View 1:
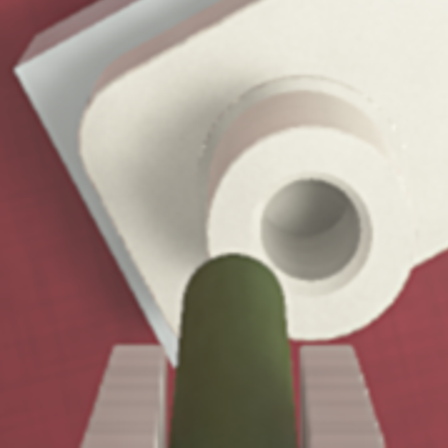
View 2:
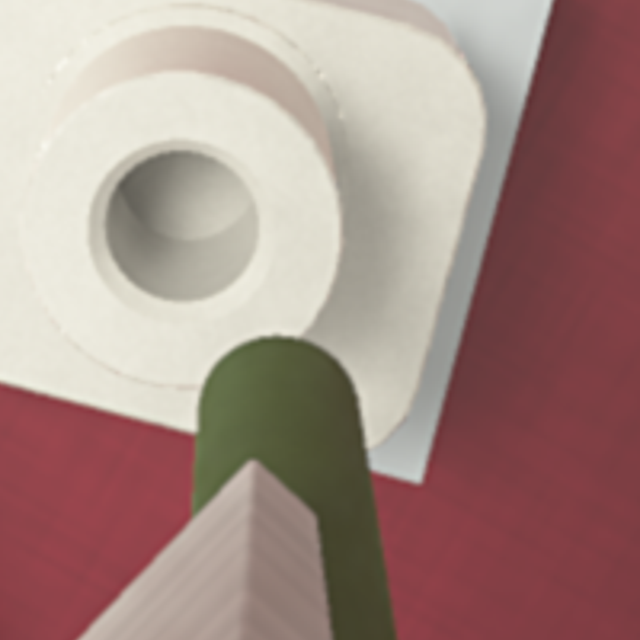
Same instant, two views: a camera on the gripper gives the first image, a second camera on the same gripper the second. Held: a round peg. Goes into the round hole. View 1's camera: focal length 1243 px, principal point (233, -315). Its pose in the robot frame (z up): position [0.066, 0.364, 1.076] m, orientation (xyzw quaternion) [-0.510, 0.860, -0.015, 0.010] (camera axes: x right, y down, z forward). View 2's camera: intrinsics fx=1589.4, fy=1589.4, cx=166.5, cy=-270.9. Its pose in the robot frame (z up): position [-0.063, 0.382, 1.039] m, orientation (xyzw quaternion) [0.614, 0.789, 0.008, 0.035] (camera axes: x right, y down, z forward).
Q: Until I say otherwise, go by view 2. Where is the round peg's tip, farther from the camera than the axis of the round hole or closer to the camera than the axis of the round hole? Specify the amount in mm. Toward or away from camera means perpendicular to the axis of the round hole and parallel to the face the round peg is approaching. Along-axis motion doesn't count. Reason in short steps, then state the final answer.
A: View 2: tip at (278, 405), round hole at (181, 232)
View 1: tip at (233, 300), round hole at (311, 233)
Let g be the gap along the axis, d the offset away from view 2's camera, and s the offset to the right in view 2
s ≈ 9.1 mm
In view 2 it looks 13.1 mm out along the axis: 0.36 g + 0.93 d - 0.07 s = 13.1
In view 1 it looks 6.6 mm out along the axis: 0.37 g - 0.77 d + 0.51 s = 6.6
Solving: g = 20.0 mm, d = 7.0 mm
Final answer: 7.0 mm farther
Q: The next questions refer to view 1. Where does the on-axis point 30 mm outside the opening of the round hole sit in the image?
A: (325, 330)
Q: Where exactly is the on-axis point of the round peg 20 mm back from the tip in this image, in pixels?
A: (233, 377)
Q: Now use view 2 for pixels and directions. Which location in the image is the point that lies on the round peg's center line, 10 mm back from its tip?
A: (281, 466)
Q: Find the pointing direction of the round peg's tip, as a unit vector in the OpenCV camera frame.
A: [0.04, -0.06, 1.00]
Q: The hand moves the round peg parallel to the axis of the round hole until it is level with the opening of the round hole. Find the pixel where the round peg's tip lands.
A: (273, 307)
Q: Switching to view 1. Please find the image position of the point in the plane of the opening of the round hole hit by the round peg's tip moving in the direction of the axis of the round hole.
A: (233, 239)
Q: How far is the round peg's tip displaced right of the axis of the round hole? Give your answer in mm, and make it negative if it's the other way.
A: -11.6
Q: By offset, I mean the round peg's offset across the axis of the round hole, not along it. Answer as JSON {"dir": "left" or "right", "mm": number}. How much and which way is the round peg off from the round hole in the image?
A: {"dir": "left", "mm": 11.6}
